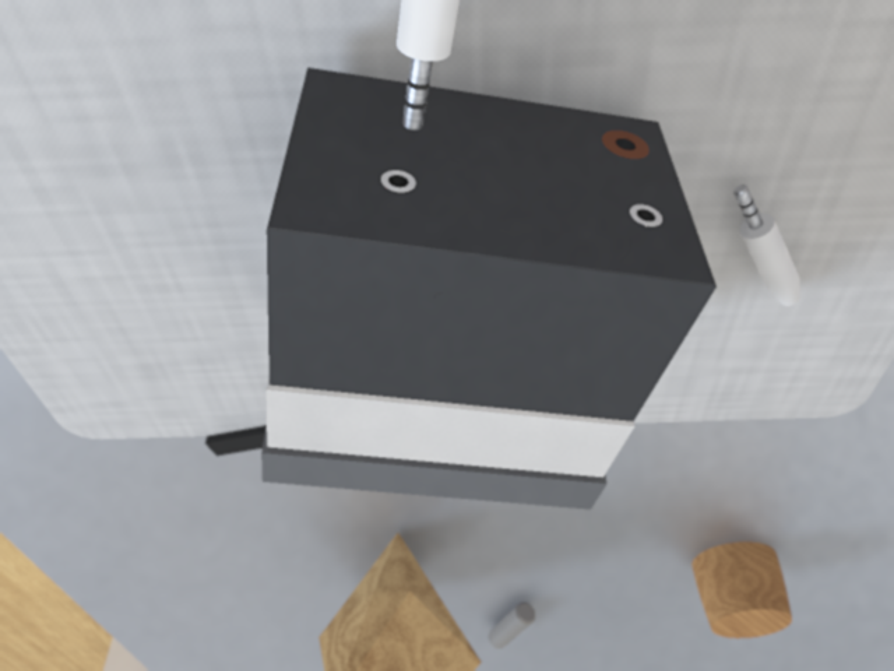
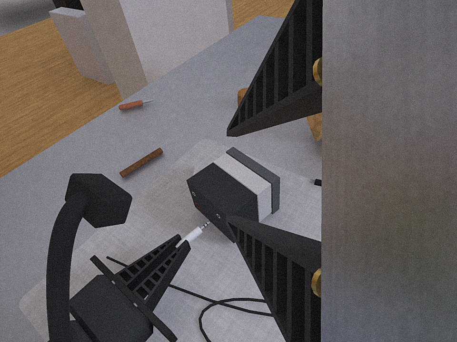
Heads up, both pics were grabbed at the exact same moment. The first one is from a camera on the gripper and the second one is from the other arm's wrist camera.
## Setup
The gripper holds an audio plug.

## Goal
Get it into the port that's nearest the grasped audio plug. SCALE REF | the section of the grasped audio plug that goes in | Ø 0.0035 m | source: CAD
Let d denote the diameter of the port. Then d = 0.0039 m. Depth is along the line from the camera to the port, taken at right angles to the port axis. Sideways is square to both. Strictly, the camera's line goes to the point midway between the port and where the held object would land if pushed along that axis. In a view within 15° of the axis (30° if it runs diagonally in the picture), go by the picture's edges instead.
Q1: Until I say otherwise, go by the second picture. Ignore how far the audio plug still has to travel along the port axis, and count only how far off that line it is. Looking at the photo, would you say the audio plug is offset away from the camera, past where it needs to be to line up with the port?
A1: Yes
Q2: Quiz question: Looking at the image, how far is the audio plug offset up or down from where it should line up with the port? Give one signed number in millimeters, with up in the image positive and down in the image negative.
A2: +0.7 mm
